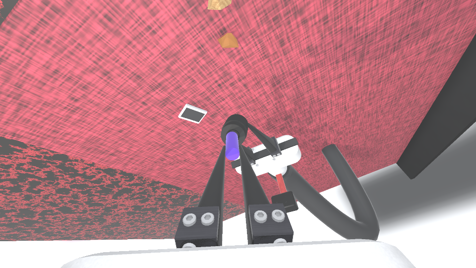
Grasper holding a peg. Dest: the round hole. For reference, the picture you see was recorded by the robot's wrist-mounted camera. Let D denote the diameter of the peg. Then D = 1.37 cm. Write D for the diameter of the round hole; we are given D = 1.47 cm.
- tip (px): (231, 137)
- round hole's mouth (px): (232, 135)
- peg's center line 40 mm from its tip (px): (232, 153)
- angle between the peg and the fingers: 0°
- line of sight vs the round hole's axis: 24°
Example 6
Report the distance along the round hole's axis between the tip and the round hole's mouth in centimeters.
Can't tell exactly from this far: probably 0.4 to 2.6 cm. A closer look would help.
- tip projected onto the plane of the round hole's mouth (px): (232, 134)
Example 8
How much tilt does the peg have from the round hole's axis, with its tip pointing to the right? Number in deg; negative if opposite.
-9
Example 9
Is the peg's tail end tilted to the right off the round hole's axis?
yes
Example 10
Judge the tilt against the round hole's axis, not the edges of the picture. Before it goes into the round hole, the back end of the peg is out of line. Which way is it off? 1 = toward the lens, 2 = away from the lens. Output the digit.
1
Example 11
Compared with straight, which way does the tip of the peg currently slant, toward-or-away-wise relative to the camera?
Away from the camera
